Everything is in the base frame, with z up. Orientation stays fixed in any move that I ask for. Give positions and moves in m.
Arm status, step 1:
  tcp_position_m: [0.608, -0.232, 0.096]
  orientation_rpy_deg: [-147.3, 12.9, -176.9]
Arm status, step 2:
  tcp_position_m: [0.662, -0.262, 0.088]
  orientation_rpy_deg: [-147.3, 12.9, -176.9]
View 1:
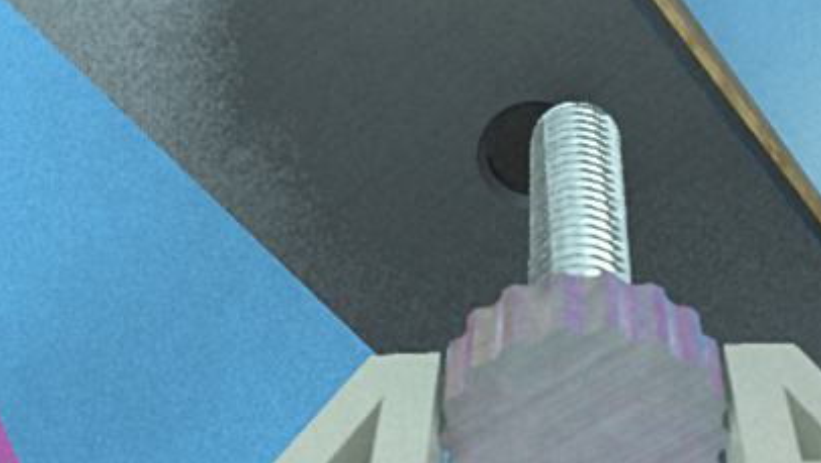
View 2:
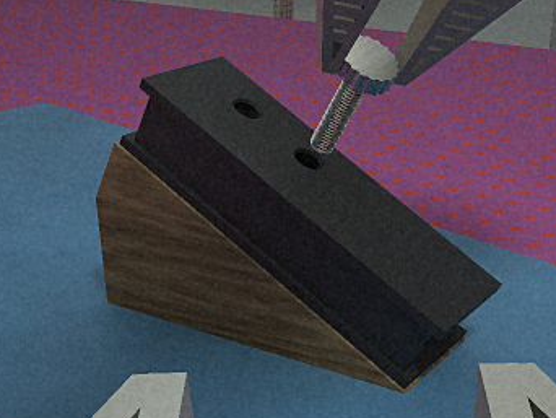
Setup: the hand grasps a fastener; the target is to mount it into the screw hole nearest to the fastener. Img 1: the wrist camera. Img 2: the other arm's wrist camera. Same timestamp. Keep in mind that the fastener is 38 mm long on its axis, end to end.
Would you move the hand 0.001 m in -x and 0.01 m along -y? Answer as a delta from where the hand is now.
[-0.001, -0.010, 0.000]
